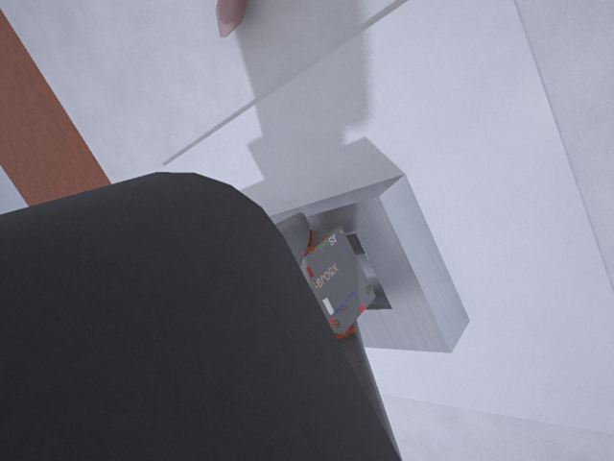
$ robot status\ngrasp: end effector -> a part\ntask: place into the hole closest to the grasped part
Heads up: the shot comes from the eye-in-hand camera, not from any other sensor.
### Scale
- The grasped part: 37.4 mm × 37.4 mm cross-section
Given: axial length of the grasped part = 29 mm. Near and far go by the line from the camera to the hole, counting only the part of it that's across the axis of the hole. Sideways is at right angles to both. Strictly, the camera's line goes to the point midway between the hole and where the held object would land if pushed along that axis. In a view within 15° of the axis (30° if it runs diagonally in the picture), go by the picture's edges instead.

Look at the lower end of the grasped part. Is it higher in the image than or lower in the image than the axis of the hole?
Higher
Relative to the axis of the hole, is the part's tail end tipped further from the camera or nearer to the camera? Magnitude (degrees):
0°
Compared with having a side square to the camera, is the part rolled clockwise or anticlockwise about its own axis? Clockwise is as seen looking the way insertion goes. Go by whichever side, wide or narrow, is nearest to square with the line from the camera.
Clockwise
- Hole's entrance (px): (340, 274)
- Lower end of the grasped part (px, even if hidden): (330, 264)
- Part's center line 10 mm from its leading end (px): (318, 276)
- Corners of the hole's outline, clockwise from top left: (298, 246), (353, 235), (387, 305), (330, 307)
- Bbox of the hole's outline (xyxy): [298, 235, 387, 307]
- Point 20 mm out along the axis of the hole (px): (317, 297)
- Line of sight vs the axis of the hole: 50°
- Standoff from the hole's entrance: 3.1 mm
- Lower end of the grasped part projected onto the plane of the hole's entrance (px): (334, 261)
